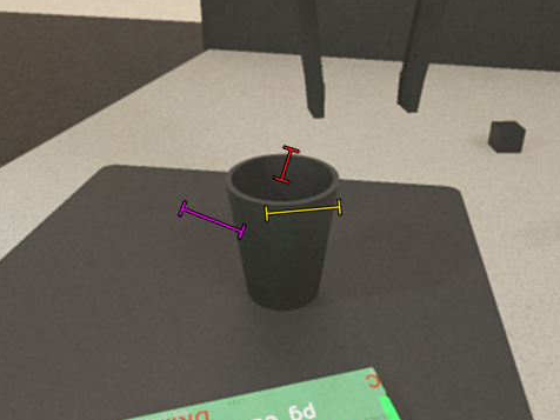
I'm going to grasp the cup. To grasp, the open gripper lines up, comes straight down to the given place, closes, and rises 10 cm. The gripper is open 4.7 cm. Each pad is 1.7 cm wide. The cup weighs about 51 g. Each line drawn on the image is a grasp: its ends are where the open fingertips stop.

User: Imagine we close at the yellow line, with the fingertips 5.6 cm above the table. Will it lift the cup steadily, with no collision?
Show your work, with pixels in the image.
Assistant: Open fingertips: (266, 213) and (339, 207)
Way in: clear.
The fingers overlap it by 2.6 cm from their tips.
Width at the pads: 0.5 cm
Once gripped, the pads press on it about 5° from head-on.
Weight: about 51 g
Center of mass: (282, 237), 3.1 cm horizontally from the middle of where it's gripped
The pads can hold that.
Answer: Yes
